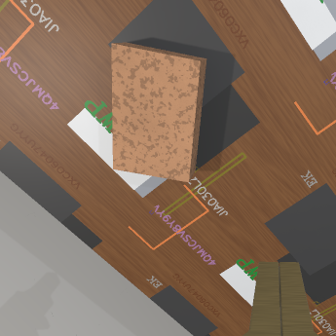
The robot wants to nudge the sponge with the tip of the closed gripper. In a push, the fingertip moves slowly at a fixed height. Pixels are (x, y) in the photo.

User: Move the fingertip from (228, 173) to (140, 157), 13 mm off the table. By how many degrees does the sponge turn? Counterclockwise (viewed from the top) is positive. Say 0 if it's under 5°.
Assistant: -43

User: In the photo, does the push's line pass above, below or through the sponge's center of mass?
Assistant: Below it

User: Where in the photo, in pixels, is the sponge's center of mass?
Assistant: (158, 115)
